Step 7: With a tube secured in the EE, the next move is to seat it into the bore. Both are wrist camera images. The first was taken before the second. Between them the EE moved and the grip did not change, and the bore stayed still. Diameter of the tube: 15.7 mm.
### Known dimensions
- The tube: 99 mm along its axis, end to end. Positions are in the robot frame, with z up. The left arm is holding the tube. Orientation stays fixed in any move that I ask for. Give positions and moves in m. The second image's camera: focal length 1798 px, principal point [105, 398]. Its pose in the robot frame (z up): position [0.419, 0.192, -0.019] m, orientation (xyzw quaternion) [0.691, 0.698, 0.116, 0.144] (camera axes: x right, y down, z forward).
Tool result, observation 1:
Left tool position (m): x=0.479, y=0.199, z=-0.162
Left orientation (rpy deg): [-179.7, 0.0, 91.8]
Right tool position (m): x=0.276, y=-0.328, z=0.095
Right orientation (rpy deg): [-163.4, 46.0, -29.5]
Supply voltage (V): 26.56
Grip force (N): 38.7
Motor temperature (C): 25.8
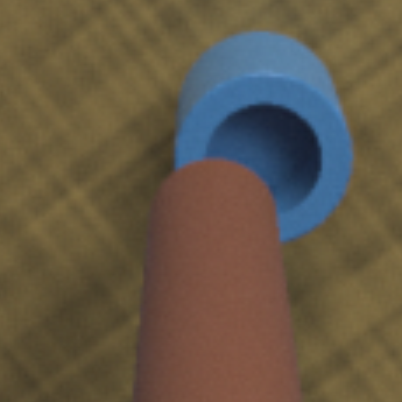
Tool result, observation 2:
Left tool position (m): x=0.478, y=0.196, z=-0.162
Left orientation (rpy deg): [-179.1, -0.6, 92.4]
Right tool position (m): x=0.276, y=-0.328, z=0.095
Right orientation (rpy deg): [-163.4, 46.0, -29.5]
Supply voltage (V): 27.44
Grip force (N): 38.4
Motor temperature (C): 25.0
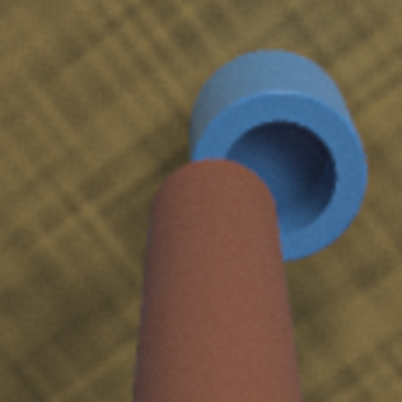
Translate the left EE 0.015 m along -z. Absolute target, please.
x=0.478, y=0.196, z=-0.177
